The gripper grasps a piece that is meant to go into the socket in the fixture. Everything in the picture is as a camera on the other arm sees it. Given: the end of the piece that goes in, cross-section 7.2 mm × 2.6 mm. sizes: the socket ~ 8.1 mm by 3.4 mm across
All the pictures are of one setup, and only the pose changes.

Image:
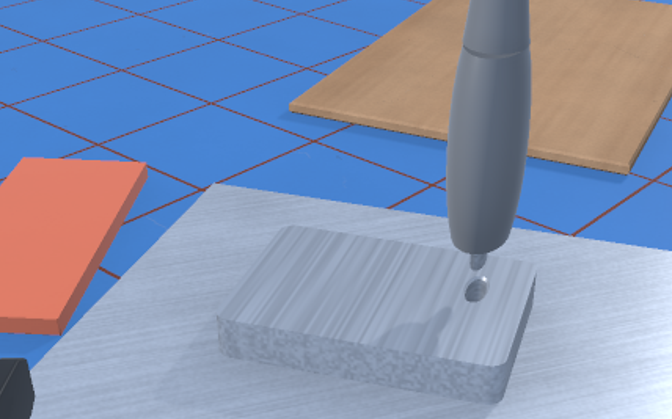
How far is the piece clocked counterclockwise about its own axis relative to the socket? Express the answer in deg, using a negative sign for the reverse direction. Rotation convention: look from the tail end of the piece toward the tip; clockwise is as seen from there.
0
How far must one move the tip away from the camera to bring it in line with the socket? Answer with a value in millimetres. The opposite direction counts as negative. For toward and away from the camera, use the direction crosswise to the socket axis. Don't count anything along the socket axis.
0
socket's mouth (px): [476, 288]
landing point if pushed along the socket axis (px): [476, 288]
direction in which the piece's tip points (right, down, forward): [-0.03, 0.83, 0.56]

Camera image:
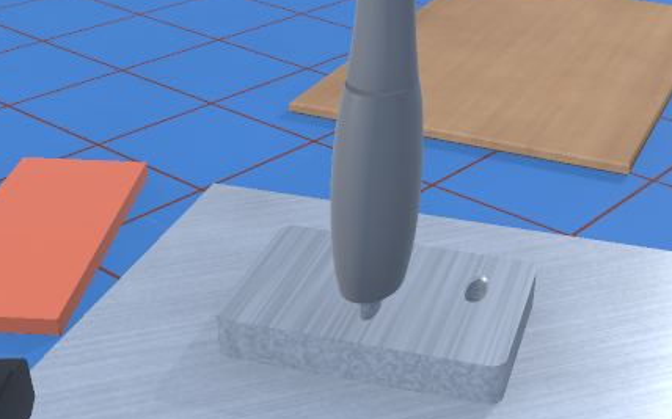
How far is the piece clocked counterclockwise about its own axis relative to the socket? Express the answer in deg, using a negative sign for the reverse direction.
-2
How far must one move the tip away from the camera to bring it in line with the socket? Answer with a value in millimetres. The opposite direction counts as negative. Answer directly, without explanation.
15
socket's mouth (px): [476, 288]
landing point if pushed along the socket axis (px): [370, 331]
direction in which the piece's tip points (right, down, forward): [-0.06, 0.84, 0.54]
